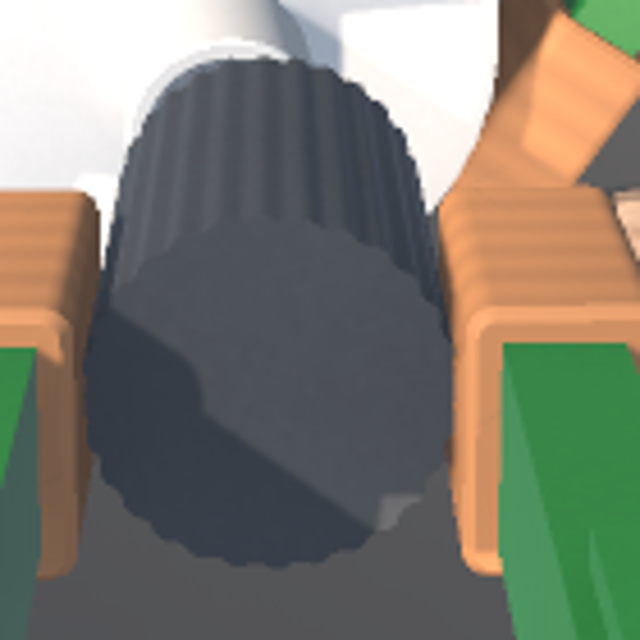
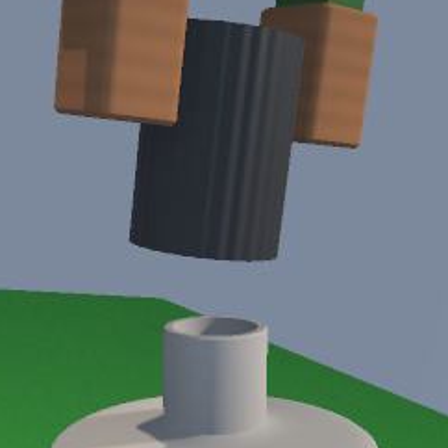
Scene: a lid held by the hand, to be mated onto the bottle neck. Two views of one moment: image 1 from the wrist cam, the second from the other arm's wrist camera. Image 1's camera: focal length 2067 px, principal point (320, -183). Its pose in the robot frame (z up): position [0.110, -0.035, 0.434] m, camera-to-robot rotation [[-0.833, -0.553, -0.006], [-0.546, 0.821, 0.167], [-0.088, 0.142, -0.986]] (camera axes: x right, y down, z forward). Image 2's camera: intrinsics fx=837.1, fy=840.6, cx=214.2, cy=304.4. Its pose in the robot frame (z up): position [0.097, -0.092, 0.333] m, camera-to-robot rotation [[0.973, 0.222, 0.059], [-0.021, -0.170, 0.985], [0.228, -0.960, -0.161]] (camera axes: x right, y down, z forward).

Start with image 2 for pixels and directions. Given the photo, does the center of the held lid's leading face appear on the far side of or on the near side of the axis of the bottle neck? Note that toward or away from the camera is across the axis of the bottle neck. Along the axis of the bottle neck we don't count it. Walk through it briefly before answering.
Image 2: leading end at (203, 248), bottle neck at (215, 326)
Image 1: leading end at (269, 201), bottle neck at (228, 136)
Let g be the gap along the axis, d the offset away from image 2's camera, and s the offset to the right in image 2
s ≈ -1.4 mm
In image 2 it looks 8.8 mm out along the axis: 0.98 g + 0.21 d = 8.8
In image 1 it looks 1.6 mm across the axis (right is positive): -0.68 d - 0.73 s = 1.6
Solving: g = 9.2 mm, d = -0.8 mm
Answer: Near side
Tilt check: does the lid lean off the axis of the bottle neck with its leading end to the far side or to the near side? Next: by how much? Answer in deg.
0°
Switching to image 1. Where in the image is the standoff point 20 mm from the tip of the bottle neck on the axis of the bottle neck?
(257, 292)
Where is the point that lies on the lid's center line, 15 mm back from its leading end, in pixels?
(269, 314)
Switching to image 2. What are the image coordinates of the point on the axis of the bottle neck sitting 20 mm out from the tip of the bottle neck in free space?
(215, 151)
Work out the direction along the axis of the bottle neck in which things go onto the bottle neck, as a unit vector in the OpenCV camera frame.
[0.00, 0.98, 0.19]
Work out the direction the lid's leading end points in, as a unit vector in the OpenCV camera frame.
[-0.11, 0.97, 0.19]
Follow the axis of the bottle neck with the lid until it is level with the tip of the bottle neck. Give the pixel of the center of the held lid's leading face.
(203, 327)
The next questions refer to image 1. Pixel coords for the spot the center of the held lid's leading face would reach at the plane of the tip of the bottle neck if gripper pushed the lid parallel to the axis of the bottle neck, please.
(255, 136)
